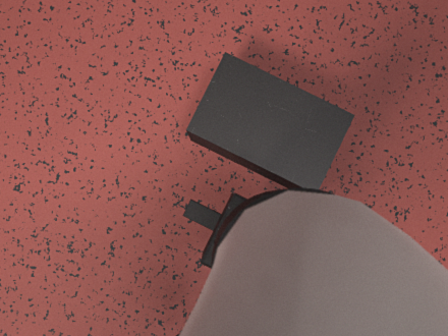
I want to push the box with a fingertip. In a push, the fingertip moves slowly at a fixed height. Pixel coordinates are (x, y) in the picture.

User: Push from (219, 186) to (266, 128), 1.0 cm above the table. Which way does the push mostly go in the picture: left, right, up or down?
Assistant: up

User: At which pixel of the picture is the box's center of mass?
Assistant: (265, 128)

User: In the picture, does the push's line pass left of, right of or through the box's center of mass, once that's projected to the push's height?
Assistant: Through it

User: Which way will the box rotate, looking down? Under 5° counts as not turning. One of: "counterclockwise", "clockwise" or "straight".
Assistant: straight
